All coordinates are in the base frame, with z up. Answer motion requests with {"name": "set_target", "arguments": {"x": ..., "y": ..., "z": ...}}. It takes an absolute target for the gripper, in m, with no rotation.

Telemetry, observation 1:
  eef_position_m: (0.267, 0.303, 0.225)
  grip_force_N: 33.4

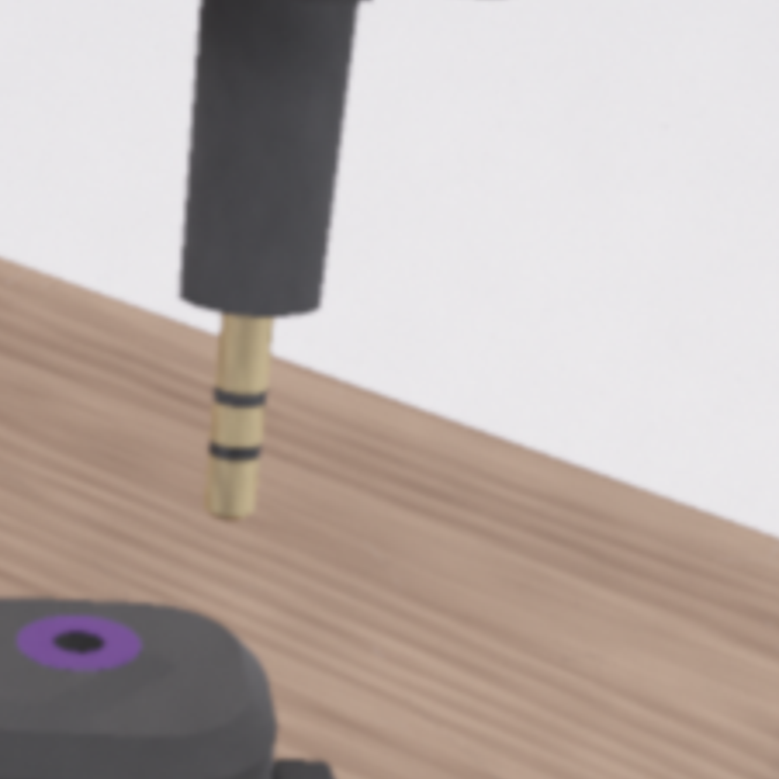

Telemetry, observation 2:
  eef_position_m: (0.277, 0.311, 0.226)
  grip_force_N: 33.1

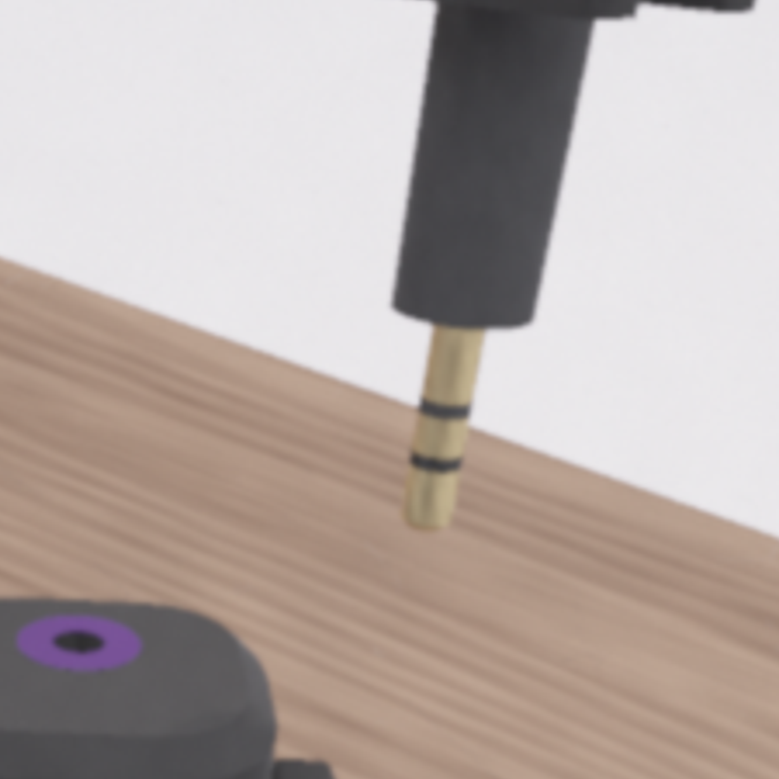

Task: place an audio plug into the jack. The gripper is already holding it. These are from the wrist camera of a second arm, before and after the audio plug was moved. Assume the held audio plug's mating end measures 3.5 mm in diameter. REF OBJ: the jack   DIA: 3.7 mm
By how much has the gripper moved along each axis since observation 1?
(0.010, 0.008, 0.001)
